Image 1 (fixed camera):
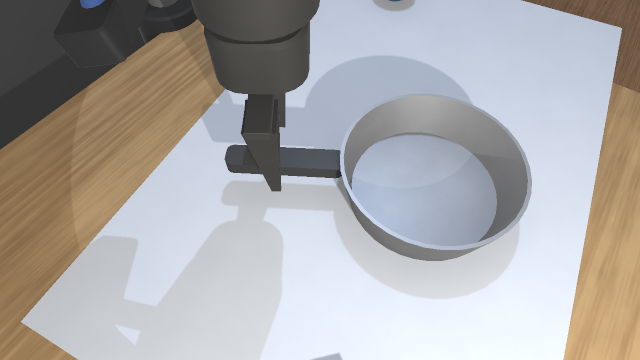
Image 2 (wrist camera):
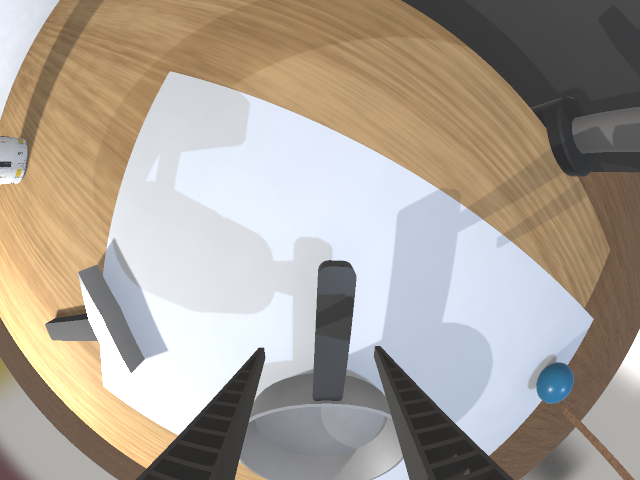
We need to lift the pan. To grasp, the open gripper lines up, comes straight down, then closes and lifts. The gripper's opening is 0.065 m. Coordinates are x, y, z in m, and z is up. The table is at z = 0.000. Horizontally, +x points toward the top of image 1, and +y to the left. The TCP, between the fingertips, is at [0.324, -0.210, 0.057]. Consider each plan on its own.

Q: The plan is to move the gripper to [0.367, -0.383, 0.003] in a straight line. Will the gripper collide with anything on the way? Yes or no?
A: Yes

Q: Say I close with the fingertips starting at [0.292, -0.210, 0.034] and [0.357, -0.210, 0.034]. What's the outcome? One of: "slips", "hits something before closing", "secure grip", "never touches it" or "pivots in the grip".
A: pivots in the grip

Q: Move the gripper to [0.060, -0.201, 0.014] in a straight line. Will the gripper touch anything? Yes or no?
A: Yes

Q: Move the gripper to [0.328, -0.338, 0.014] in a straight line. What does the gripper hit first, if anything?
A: The pan
